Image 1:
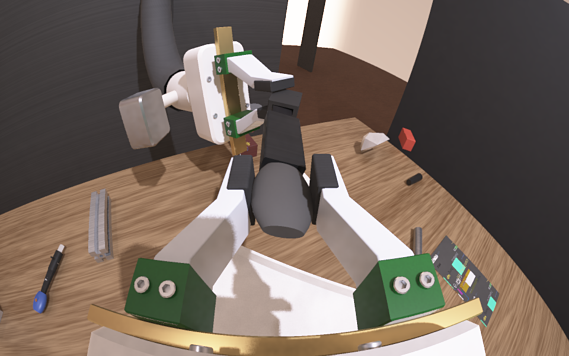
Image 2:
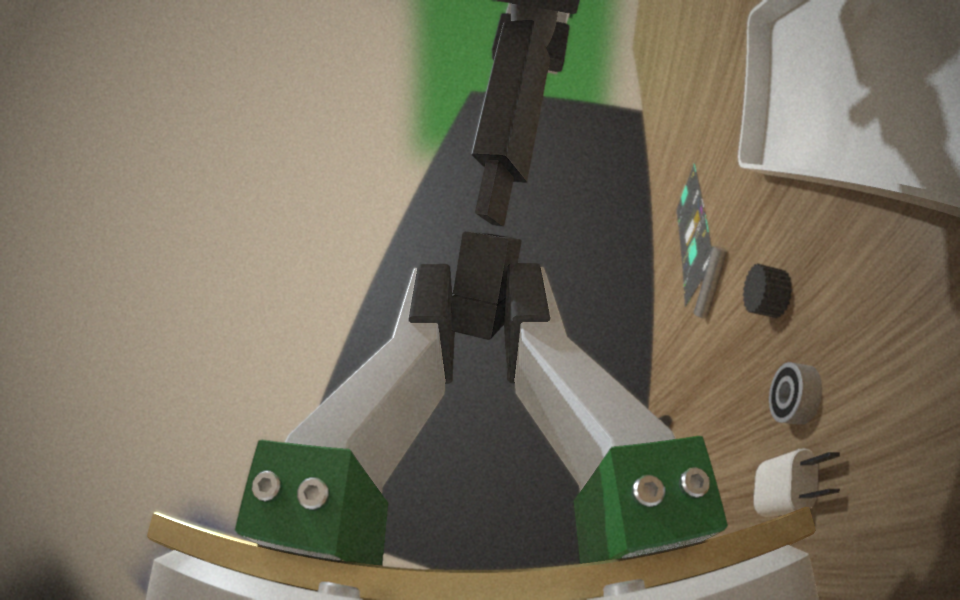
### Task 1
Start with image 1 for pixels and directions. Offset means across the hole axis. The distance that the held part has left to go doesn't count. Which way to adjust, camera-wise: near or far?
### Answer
Far.
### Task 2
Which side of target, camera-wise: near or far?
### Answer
Near.
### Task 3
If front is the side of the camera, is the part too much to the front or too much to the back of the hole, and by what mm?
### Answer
Too much to the front, 1.8 mm.
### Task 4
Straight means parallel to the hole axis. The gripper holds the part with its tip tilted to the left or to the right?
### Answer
The tip is tilted to the left.
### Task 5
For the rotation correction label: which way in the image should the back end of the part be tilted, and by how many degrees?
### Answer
Left, 10°
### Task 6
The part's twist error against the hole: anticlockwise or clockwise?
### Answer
The twist error is clockwise.
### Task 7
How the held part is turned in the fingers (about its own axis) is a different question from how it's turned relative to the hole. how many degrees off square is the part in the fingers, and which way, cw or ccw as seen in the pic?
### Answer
20° cw
